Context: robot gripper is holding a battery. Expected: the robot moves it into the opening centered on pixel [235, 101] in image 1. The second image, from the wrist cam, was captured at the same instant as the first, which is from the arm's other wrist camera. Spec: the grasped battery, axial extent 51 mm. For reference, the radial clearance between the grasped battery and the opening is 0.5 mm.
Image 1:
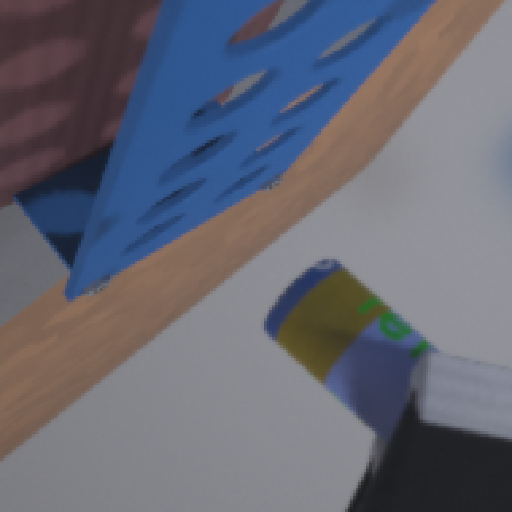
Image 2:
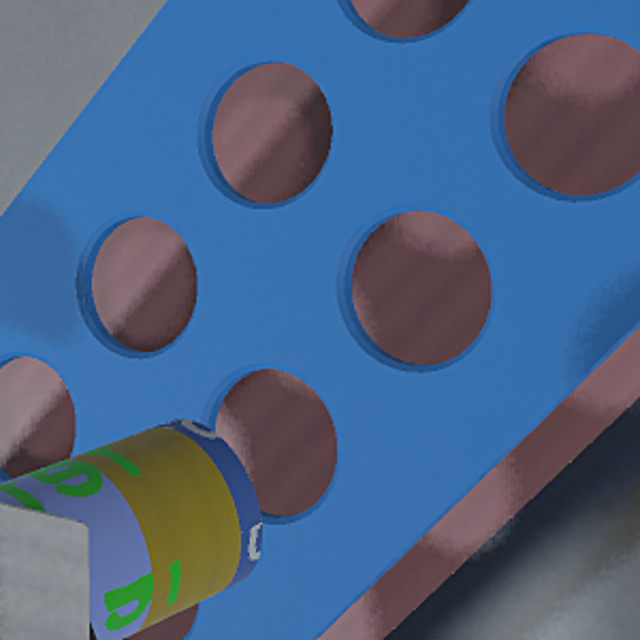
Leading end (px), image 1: (299, 293)
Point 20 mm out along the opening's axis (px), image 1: (317, 211)
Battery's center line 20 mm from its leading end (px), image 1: (399, 383)
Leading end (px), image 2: (203, 500)
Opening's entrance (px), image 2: (267, 443)
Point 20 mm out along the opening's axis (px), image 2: (164, 464)
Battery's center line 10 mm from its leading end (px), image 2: (114, 538)
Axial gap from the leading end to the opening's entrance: 28.5 mm
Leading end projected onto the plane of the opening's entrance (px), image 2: (349, 464)
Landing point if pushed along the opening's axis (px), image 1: (182, 138)
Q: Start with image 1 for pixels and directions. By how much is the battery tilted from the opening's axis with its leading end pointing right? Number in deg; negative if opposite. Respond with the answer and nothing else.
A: -11
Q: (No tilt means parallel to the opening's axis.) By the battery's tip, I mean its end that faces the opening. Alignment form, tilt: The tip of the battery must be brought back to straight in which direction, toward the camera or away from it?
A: The tip must be brought back 17° toward the camera.
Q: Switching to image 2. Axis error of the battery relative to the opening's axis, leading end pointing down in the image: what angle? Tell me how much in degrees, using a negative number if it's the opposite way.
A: -7
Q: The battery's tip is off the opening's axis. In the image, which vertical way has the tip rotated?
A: Up
